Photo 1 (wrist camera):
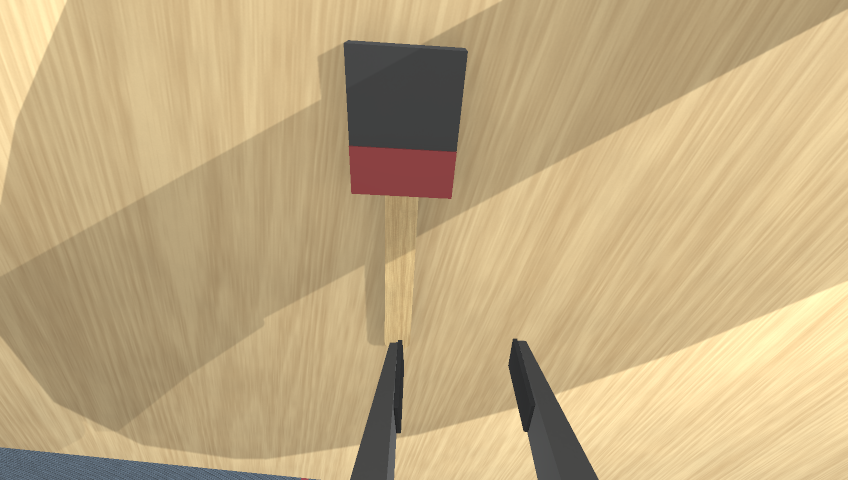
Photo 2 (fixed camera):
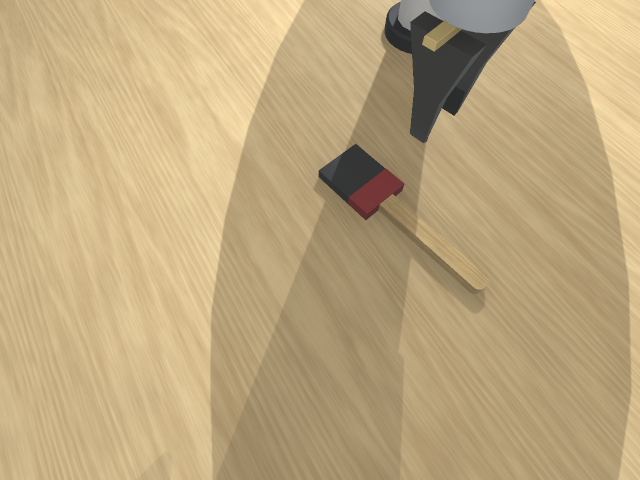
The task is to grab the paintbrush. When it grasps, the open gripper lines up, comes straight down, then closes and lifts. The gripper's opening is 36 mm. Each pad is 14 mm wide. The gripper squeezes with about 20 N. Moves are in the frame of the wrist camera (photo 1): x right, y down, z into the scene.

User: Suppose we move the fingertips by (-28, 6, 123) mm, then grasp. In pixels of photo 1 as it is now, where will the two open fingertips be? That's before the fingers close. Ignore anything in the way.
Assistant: (371, 306) and (425, 305)

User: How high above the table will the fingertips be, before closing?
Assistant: 8 mm

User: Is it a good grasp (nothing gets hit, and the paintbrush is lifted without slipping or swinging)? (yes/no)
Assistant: yes
